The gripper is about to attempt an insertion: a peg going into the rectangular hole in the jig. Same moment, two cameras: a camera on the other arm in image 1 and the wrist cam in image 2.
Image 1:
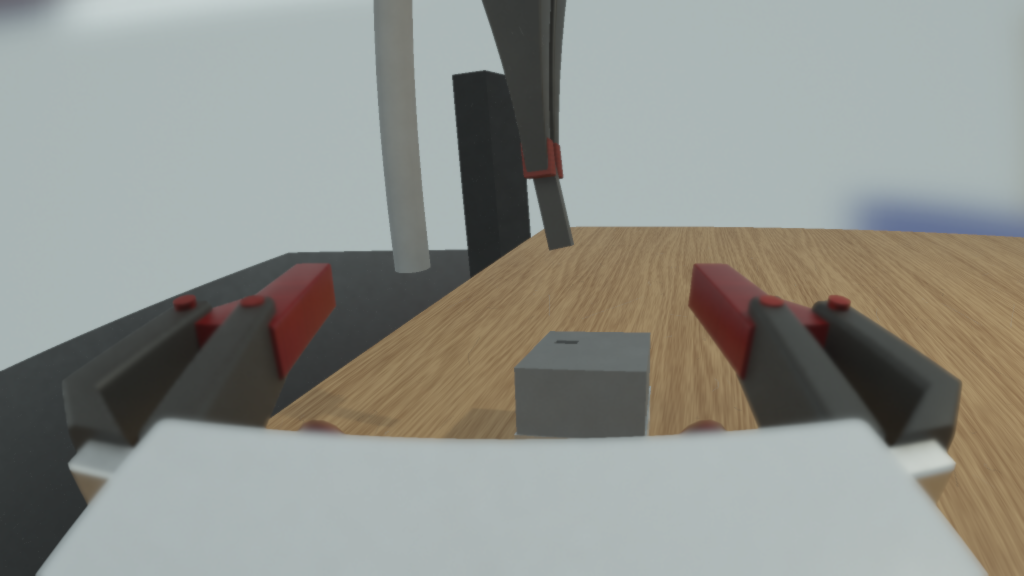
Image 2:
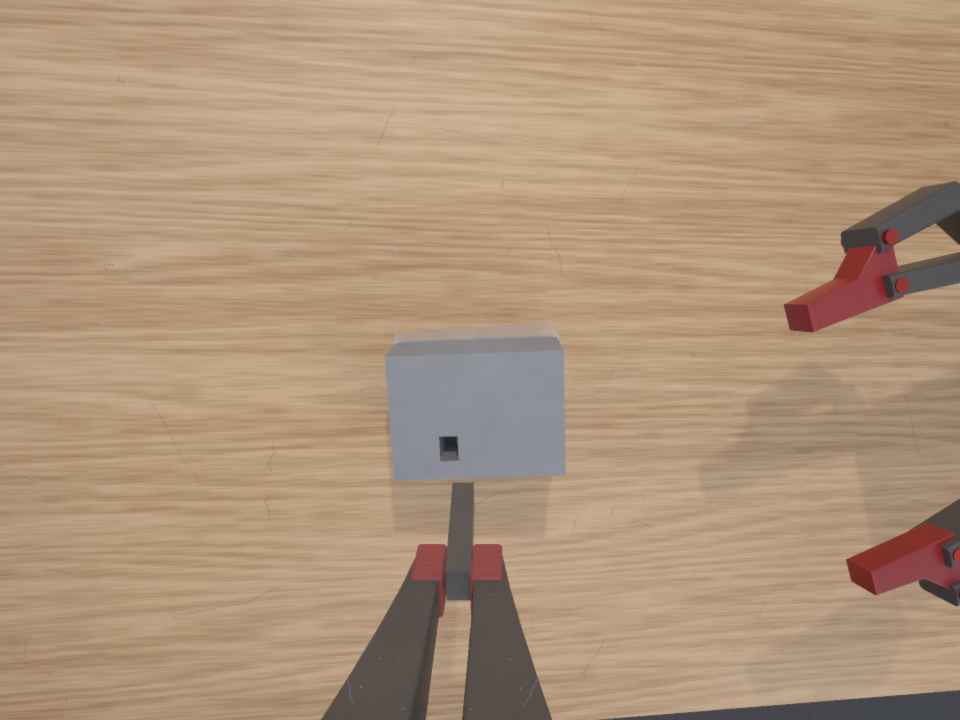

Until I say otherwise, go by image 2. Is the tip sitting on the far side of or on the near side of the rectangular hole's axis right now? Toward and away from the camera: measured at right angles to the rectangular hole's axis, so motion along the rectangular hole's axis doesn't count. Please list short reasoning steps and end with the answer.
Image 2: tip at [463, 495], rectangular hole at [448, 449]
Image 1: tip at [561, 247], rectangular hole at [566, 341]
Let g be the gap along the axis, d the offset away from image 2's camera, and s the offset to the right in image 2
s ≈ 8.0 mm
In image 2 it looks 13.4 mm out along the axis: 0.36 g + 0.93 d - 0.04 s = 13.4
In image 1 it looks 40.5 mm out along the axis: 0.97 g + 0.09 d - 0.21 s = 40.5
Solving: g = 43.7 mm, d = -2.2 mm
Answer: Near side

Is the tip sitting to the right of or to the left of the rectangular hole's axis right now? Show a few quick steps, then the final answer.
Tip at [463, 495], rectangular hole at [448, 449]
Gap along the axis ≈ 43.5 mm
Pushed straight in, it lands at [469, 447]
Its miss has a component of 20.3 px right
Scale that way ≈ 2.56 px/mm
Offset = 20.3 / 2.56 = 7.9 mm
Answer: Right

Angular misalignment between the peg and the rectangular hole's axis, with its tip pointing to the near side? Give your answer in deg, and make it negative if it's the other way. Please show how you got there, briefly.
If it were straight, the peg would be seen about 25° from end-on
It's seen about 36° from end-on
Its tail end leans 36 - 25 = 11° to the far side, so its tip points to the near side
Answer: +11
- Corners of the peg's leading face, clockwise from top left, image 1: [549, 250], [552, 249], [574, 244], [571, 245]
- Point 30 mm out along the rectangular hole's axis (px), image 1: [565, 276]
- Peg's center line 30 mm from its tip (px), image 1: [546, 180]
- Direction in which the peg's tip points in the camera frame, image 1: [0.22, 0.97, 0.08]
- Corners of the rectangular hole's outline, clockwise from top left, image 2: [439, 437], [457, 436], [458, 461], [440, 461]
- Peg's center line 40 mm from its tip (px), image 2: [458, 584]
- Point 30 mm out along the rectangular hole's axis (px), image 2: [442, 480]
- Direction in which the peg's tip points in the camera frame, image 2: [0.01, -0.40, 0.92]
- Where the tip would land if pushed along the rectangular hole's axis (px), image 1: [564, 345]

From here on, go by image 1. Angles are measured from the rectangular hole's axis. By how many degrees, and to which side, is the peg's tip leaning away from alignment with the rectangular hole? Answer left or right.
11 degrees, right

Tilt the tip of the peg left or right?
Left

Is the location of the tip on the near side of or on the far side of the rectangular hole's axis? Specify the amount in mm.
Near side, 8.1 mm

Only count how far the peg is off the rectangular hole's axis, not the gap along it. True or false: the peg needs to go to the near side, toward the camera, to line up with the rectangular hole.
False
